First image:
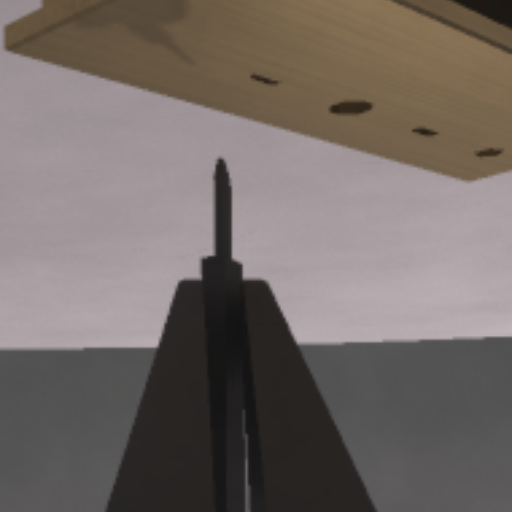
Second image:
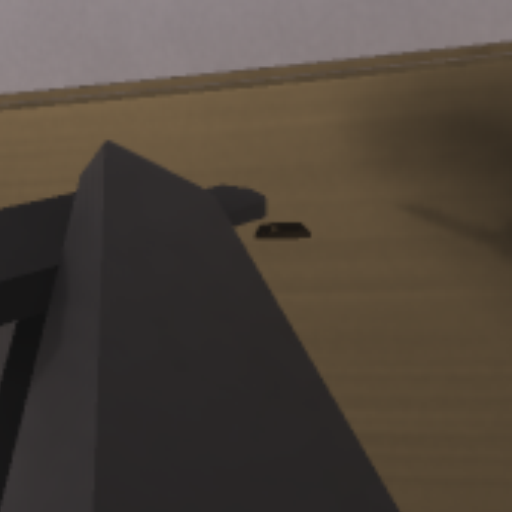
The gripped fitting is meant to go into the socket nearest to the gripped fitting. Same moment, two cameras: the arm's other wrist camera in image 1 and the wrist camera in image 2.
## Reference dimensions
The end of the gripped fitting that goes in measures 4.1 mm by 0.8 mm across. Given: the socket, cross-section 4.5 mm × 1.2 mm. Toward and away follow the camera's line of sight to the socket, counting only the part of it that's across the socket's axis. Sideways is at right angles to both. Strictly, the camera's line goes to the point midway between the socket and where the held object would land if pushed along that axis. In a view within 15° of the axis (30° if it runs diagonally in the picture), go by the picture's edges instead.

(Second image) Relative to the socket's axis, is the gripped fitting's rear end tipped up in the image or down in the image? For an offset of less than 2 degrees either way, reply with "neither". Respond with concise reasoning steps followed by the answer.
Tip at (256, 194)
20 mm back along its center line: (69, 245)
If it were straight, that would be at (73, 266)
The difference has a component of 20.7 px up in the image
At about 19.42 px/mm, that's 20.7 / 19.42 = 1.1 mm
Its rear end leans asin(1.1 / 20) = 3° that way, so its tip points down in the image
Final answer: Up
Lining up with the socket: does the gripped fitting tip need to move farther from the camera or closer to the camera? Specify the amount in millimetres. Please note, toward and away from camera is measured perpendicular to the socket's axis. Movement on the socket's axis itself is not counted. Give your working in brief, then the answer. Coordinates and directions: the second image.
The second image: tip at (256, 194), socket at (281, 230)
The first image: tip at (221, 159), socket at (264, 80)
Let g be the gap along the axis, d the offset away from the second image's camera, and s the offset downward in the second image
s ≈ -2.9 mm
In the second image it looks 0.5 mm out along the axis: 0.5 g + 0.87 d + 0.03 s = 0.5
In the first image it looks 7.9 mm out along the axis: 0.94 g + 0.17 d - 0.29 s = 7.9
Solving: g = 8.2 mm, d = -4.1 mm
Final answer: Farther, 4.1 mm
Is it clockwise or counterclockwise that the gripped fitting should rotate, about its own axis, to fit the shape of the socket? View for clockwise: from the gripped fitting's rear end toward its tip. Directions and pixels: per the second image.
Counterclockwise
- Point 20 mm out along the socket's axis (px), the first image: (275, 265)
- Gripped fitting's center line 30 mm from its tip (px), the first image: (223, 449)
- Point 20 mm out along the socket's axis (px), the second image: (123, 303)
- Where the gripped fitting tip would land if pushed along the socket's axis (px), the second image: (313, 170)
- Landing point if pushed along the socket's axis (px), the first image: (217, 84)
